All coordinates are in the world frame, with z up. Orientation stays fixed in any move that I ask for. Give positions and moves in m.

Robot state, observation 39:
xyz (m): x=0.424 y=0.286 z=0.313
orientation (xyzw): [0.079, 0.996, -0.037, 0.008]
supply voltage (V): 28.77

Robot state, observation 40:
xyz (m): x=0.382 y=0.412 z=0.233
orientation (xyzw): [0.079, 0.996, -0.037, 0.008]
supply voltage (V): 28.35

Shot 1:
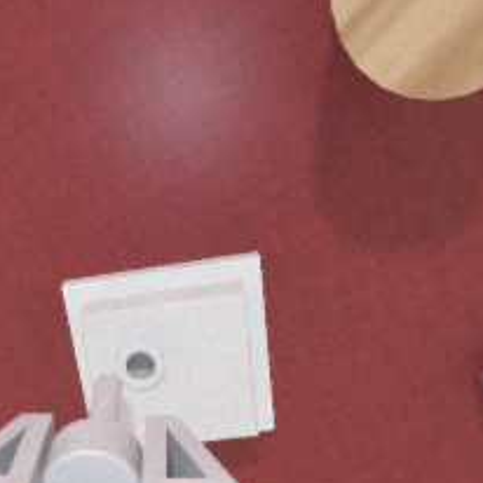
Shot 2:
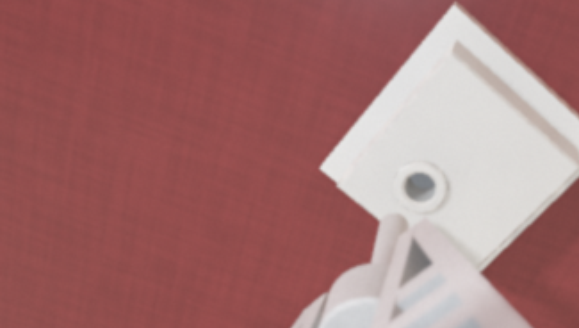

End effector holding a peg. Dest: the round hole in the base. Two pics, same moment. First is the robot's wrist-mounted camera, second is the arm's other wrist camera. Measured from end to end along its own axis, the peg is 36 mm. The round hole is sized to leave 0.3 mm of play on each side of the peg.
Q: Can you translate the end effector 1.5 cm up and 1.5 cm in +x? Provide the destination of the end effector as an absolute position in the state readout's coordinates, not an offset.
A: x=0.397 y=0.412 z=0.248
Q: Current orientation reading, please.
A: [0.079, 0.996, -0.037, 0.008]
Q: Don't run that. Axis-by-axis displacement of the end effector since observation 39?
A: x=-0.042 y=0.126 z=-0.080
